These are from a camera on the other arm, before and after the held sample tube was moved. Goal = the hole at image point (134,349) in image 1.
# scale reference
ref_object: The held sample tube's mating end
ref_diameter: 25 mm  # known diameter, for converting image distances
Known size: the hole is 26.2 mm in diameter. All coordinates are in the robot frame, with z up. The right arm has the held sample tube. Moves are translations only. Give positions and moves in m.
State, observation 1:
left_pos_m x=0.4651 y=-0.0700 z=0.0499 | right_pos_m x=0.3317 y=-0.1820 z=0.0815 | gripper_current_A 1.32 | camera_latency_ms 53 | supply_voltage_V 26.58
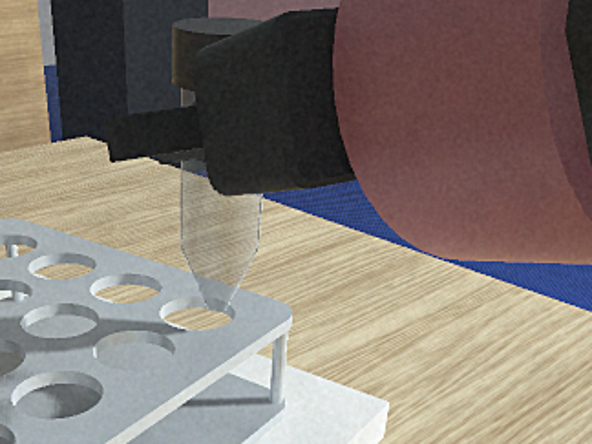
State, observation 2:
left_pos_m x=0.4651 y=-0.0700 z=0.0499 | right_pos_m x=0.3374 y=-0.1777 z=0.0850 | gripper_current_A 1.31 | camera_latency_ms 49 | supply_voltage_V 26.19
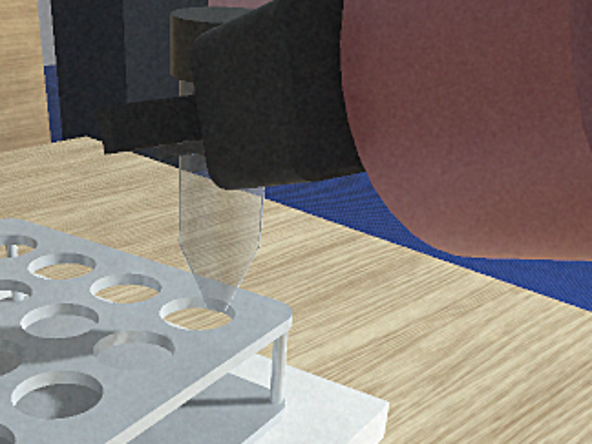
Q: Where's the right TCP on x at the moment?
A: 0.3374
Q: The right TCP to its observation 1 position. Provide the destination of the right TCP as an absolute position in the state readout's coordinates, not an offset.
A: x=0.3317 y=-0.1820 z=0.0815
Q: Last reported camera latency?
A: 49 ms
